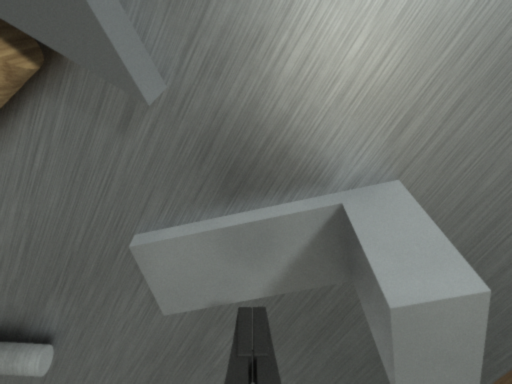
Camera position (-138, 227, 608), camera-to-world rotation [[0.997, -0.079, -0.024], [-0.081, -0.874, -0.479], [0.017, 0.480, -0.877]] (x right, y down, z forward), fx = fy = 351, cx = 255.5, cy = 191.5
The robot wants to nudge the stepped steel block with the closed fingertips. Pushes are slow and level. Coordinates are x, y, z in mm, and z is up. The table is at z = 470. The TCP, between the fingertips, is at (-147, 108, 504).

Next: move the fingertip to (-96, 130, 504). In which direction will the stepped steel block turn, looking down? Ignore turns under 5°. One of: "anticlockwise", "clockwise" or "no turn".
no turn

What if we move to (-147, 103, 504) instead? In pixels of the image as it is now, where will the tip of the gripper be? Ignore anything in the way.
(253, 330)

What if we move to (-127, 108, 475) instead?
(291, 270)
